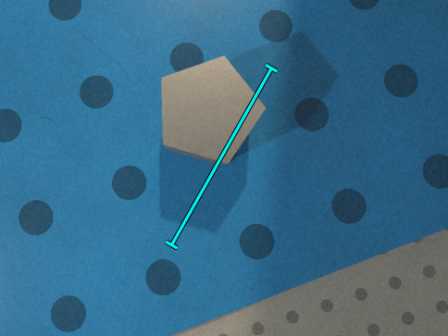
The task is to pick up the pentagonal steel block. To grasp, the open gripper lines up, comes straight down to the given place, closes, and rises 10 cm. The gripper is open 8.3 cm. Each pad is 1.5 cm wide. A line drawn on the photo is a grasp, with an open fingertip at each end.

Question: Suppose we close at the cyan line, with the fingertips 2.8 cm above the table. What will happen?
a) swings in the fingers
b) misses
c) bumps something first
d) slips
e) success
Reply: e
